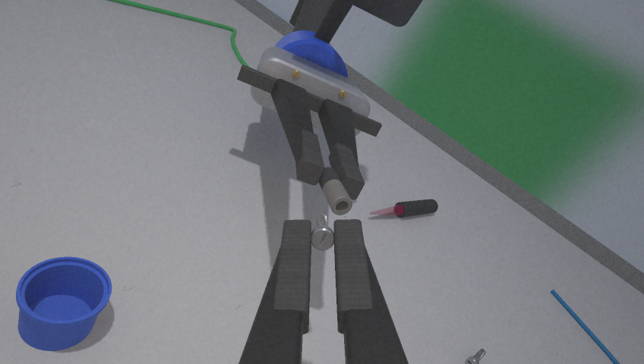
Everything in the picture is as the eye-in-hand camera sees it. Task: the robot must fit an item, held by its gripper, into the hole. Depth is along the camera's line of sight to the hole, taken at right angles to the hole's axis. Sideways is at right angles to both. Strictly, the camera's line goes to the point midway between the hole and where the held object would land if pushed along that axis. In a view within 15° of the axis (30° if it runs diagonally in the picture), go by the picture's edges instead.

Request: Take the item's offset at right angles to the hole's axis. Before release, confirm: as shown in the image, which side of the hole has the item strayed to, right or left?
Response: Left
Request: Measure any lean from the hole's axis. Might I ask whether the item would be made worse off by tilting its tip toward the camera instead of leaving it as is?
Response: No
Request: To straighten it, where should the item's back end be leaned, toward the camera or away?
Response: It should be leaned away from the camera.
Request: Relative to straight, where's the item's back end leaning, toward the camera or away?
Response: It's leaning toward the camera.
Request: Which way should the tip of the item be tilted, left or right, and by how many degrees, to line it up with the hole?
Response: Left, 6 degrees
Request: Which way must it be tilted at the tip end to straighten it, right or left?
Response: left
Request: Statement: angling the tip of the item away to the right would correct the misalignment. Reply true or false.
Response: false
